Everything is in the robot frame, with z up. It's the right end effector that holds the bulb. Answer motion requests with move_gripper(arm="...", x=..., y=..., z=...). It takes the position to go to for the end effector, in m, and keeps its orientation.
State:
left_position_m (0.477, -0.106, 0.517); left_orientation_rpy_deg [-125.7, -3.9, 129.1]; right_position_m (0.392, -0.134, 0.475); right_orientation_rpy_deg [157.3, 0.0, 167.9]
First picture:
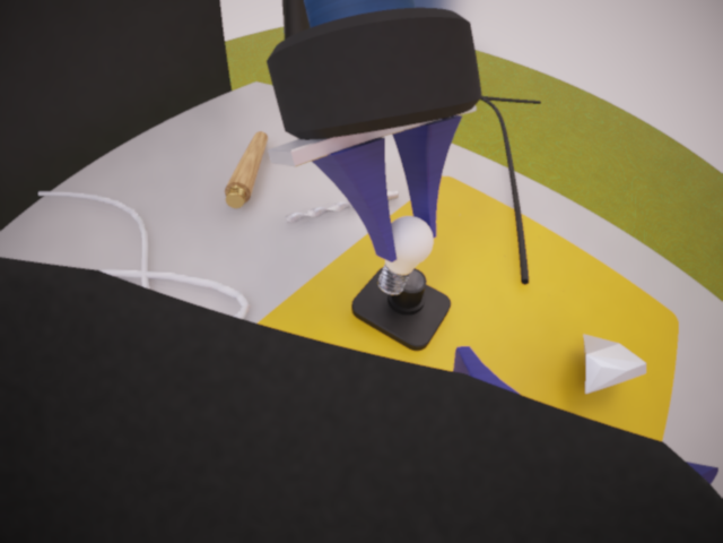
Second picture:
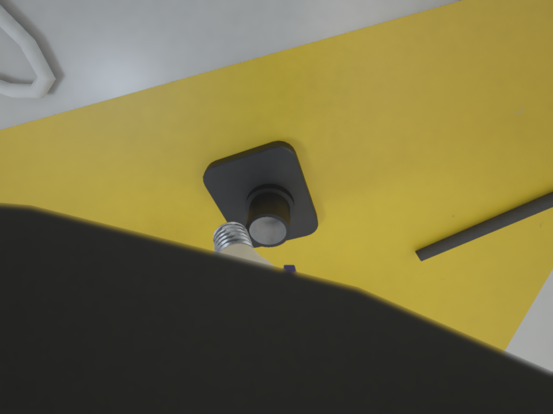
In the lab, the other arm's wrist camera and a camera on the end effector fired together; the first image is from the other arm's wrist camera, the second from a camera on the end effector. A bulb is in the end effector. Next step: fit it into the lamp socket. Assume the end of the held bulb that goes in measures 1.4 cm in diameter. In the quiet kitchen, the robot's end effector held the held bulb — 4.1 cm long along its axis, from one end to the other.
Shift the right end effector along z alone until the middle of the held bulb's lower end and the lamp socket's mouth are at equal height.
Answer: move_gripper(arm="right", x=0.392, y=-0.134, z=0.472)
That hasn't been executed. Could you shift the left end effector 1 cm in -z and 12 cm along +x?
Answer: move_gripper(arm="left", x=0.597, y=-0.106, z=0.507)
